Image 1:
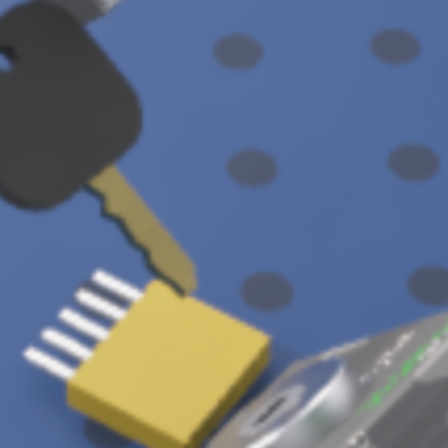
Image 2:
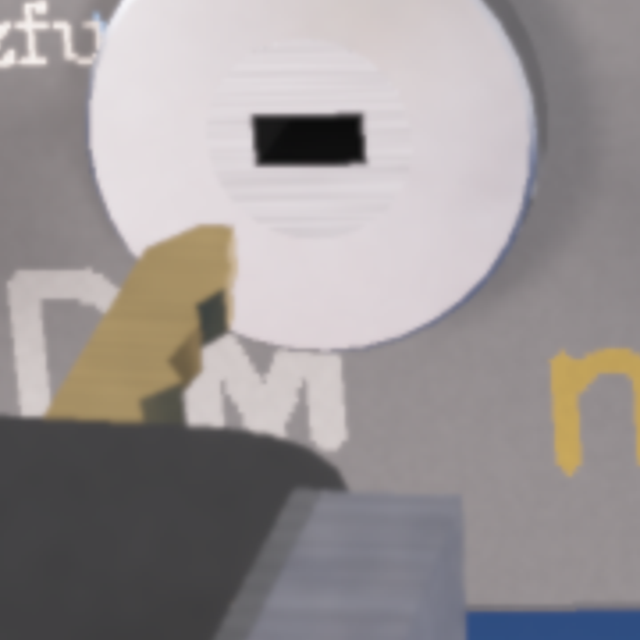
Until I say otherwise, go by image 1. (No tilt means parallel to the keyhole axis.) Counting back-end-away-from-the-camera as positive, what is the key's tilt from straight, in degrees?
10 degrees
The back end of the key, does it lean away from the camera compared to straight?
Yes
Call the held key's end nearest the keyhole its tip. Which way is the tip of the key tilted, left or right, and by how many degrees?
Right, 2 degrees
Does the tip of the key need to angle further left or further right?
Further left
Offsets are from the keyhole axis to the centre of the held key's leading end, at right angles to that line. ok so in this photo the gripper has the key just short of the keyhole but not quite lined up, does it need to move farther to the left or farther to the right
farther to the left
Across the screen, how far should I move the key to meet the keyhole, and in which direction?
0.7 mm to the left
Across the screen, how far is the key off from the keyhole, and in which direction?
0.7 mm to the right
